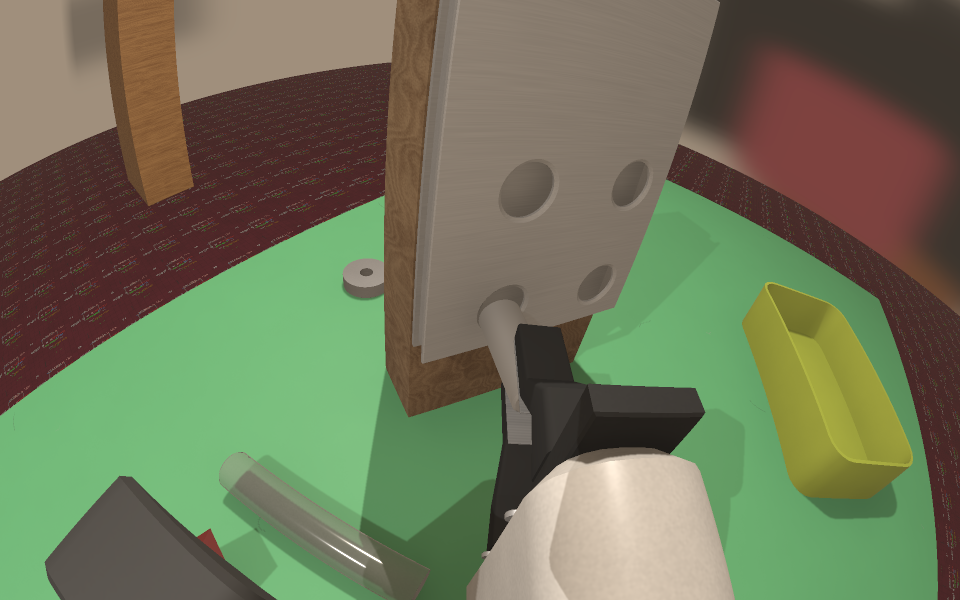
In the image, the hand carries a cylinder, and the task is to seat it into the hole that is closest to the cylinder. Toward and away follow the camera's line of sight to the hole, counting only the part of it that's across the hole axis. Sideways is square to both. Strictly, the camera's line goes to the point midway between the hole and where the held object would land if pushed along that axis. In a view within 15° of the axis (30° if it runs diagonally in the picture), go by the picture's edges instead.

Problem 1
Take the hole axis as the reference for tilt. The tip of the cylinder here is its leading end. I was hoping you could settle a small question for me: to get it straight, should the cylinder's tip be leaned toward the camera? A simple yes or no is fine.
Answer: Yes

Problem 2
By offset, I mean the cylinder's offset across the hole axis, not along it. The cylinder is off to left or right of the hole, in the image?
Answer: Left

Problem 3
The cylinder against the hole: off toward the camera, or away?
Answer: toward the camera

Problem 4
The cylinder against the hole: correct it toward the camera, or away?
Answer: away

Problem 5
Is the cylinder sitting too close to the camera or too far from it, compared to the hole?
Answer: Too close

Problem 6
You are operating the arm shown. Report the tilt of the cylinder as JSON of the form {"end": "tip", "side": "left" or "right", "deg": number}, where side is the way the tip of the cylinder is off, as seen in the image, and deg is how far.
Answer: {"end": "tip", "side": "right", "deg": 9}

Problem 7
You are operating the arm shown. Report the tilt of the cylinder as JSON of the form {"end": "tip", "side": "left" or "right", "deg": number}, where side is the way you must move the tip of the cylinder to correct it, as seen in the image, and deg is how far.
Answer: {"end": "tip", "side": "left", "deg": 9}
